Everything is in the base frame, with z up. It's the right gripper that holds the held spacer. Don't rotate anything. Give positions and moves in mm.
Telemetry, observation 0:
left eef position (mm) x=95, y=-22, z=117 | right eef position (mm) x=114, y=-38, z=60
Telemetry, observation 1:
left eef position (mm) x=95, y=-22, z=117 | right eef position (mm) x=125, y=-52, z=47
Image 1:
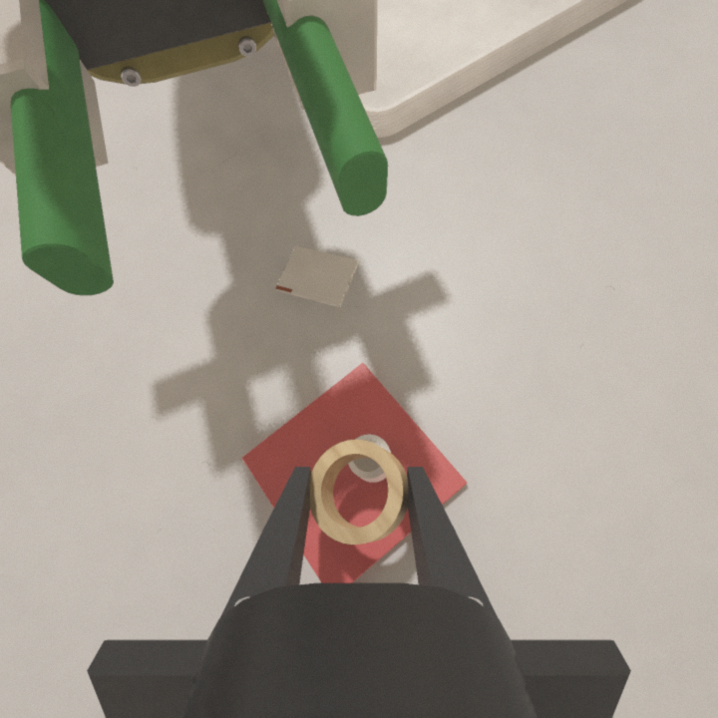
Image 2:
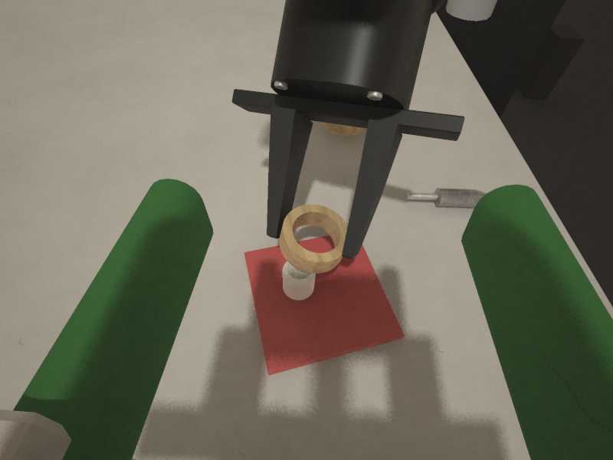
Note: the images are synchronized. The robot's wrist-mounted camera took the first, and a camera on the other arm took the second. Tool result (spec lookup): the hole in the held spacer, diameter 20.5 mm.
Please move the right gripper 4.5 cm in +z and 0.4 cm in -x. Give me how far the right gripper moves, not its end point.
x=-4, y=0, z=45
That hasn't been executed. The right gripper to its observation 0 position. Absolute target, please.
x=114, y=-38, z=60
